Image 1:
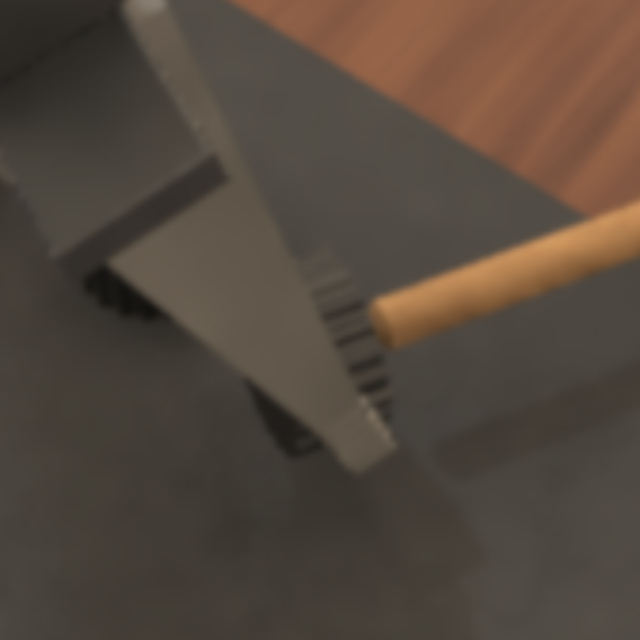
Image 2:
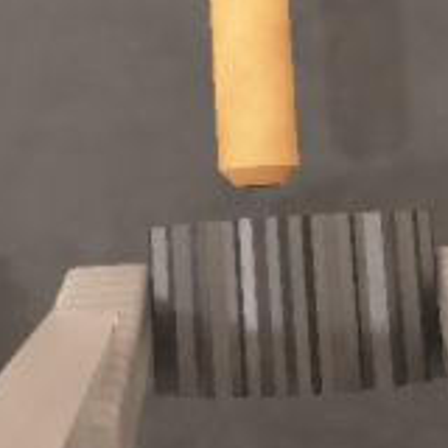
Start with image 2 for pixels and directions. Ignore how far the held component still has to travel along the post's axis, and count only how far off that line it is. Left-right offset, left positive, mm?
-2.7 mm
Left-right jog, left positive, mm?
2.7 mm
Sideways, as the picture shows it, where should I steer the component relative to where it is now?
Further left
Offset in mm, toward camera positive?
3.1 mm
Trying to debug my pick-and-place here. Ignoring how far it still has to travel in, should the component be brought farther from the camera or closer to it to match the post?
Farther
